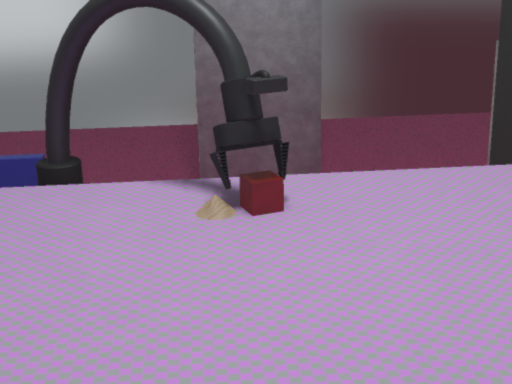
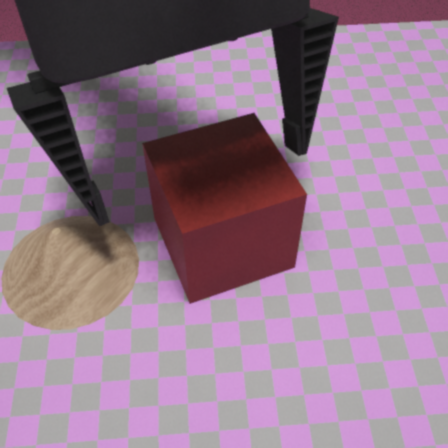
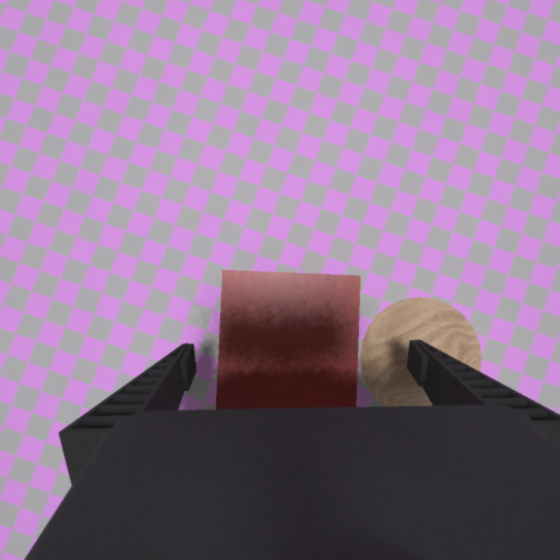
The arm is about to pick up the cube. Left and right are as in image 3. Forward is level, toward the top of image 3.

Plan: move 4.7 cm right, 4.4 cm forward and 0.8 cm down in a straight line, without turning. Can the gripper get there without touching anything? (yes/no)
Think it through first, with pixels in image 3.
Path of the gripper's tip: [301, 355] to [398, 260]
Height above the table: 4.2 cm to 3.5 cm
After 1.8 cm, a finger hits the cube at [220, 360].
Answer: no
